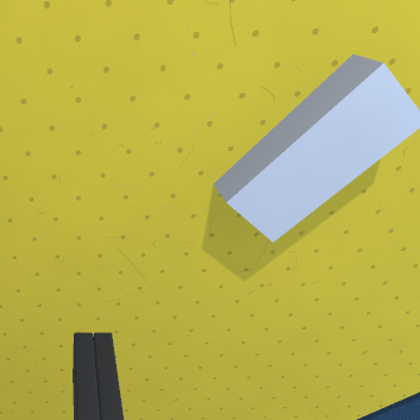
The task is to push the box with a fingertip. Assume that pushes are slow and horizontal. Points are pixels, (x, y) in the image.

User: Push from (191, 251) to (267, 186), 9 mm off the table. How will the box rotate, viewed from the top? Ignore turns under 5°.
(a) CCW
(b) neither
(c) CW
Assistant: b
